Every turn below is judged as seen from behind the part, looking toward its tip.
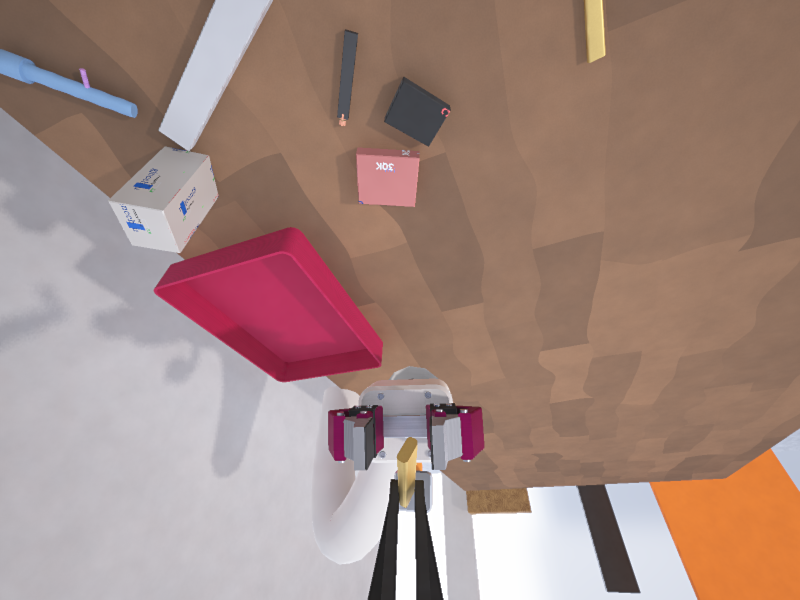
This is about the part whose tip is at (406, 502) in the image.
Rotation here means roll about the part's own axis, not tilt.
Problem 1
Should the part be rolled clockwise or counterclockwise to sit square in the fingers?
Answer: Counterclockwise
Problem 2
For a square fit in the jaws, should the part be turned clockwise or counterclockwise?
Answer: Counterclockwise
